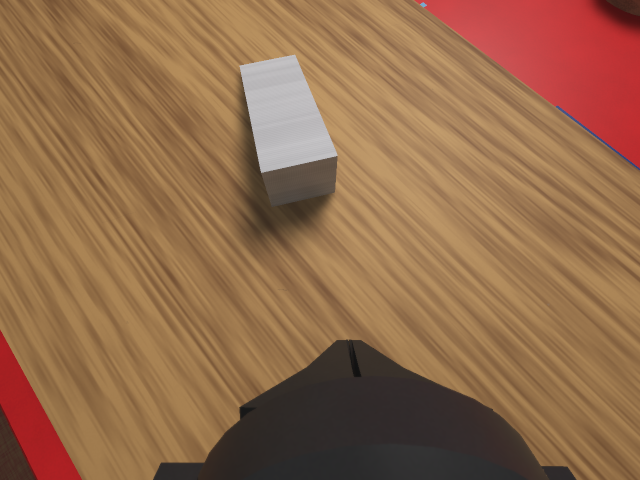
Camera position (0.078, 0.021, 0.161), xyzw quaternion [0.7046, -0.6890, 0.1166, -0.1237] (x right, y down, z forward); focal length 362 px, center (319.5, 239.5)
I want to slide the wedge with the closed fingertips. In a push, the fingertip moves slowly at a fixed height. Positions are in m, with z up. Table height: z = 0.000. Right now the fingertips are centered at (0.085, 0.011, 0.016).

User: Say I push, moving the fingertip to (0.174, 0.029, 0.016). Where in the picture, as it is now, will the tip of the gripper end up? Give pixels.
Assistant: (311, 149)

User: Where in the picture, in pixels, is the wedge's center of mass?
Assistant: (287, 132)

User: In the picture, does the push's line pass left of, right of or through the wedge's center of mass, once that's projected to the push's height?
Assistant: Right of it

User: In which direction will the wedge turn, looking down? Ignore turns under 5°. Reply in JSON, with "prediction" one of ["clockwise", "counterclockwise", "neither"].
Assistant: {"prediction": "counterclockwise"}
